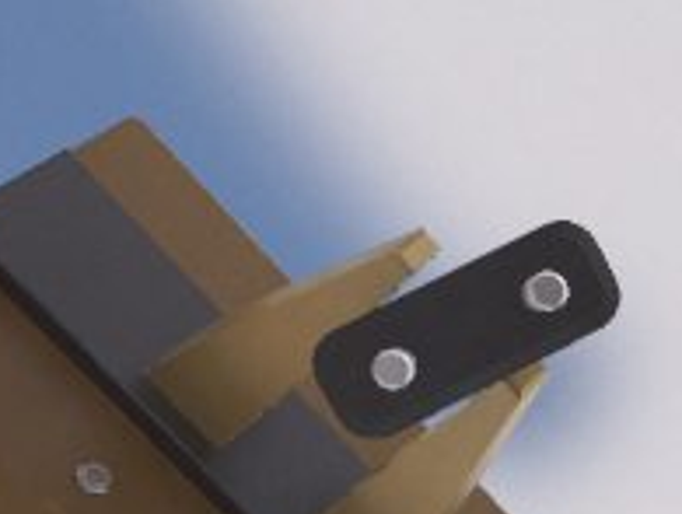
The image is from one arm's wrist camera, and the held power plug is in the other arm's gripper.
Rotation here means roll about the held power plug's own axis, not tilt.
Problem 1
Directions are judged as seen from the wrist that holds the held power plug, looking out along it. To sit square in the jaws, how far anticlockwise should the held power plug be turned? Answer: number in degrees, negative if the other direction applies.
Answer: -13
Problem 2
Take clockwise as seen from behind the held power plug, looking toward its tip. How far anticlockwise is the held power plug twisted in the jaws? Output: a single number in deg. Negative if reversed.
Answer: 13
